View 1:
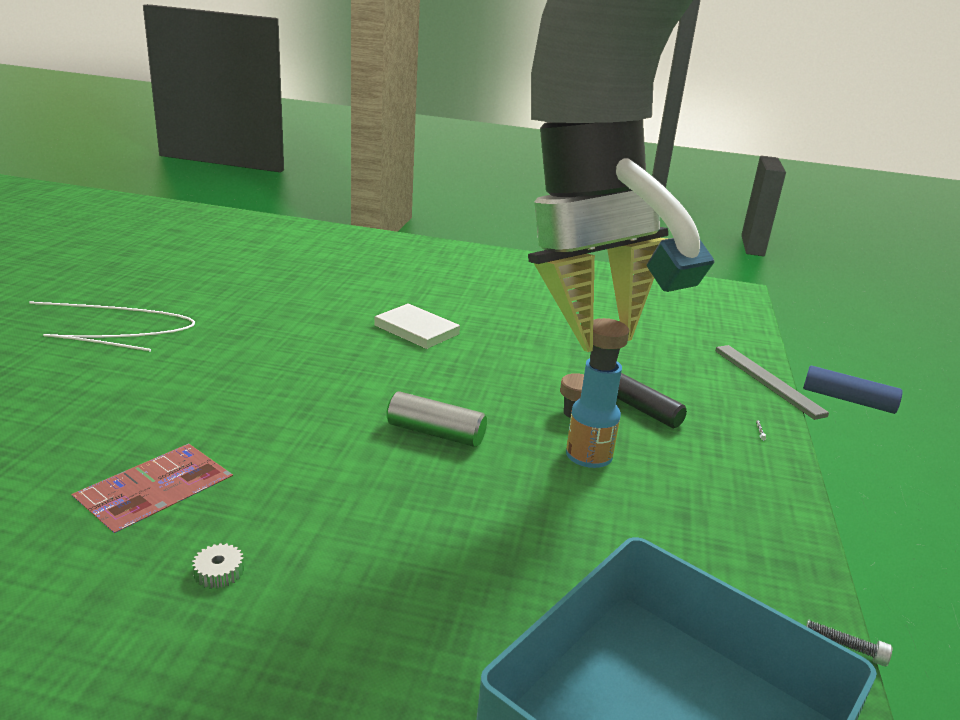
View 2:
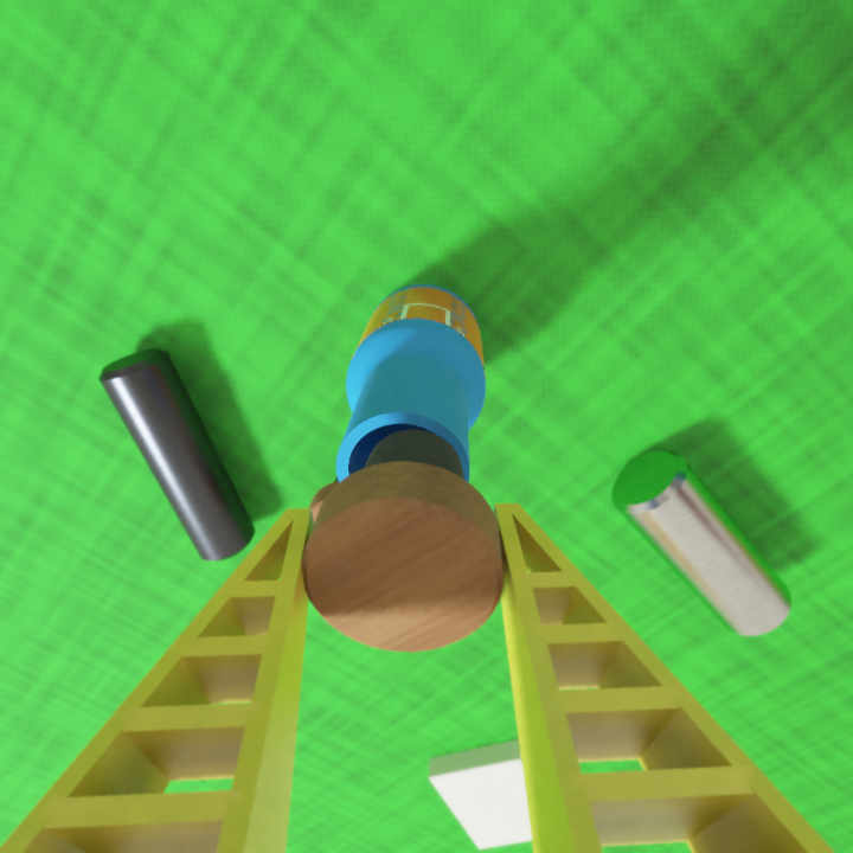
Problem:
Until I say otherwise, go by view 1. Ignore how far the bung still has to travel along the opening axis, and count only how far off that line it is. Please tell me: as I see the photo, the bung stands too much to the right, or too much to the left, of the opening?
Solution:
Too much to the left

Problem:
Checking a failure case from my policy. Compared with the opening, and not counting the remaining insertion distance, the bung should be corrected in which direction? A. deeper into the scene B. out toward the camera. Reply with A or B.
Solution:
A
